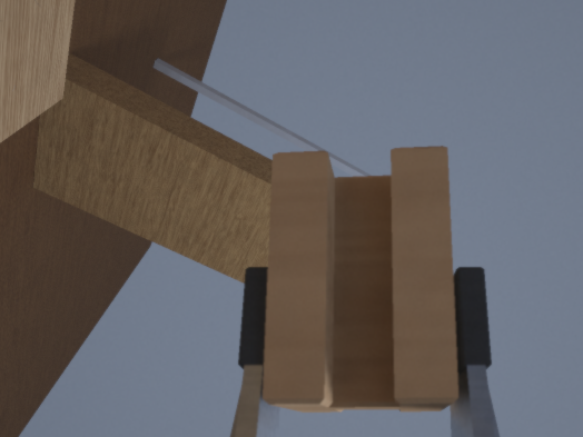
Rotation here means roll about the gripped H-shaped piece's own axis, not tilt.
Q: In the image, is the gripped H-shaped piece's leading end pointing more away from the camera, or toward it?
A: Away
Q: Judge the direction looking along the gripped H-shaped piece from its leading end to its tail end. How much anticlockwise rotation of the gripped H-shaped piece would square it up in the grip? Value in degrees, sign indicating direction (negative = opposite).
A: 4
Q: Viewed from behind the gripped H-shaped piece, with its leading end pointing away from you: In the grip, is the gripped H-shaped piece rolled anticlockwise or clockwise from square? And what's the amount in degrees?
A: Anticlockwise, 4°
